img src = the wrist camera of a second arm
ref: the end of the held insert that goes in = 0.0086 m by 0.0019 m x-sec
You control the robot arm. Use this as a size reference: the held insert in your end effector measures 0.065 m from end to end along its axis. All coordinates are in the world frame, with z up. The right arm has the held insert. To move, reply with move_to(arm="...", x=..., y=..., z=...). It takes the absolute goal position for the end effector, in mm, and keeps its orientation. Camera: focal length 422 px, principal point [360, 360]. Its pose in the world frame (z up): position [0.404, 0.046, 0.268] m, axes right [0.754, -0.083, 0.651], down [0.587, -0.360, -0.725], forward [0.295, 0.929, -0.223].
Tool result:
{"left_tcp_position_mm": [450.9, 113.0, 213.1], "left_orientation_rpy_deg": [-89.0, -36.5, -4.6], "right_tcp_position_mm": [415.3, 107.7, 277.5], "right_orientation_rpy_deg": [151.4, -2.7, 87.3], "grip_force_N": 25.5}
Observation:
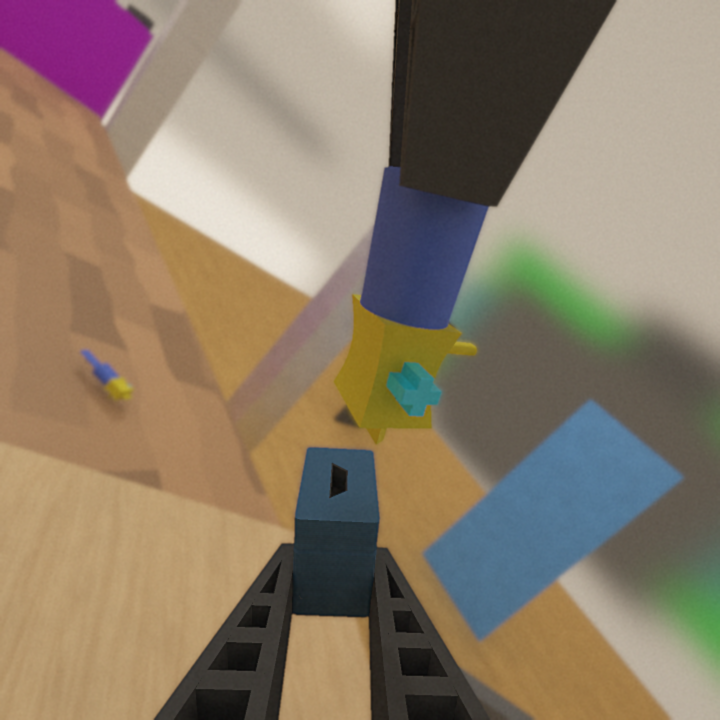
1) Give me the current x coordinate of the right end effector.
415.3 mm

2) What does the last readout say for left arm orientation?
[-89.0, -36.5, -4.6]

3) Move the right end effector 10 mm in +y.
move_to(arm="right", x=415.3, y=117.7, z=277.5)

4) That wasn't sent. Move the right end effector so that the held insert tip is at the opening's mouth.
move_to(arm="right", x=420.8, y=115.0, z=262.4)
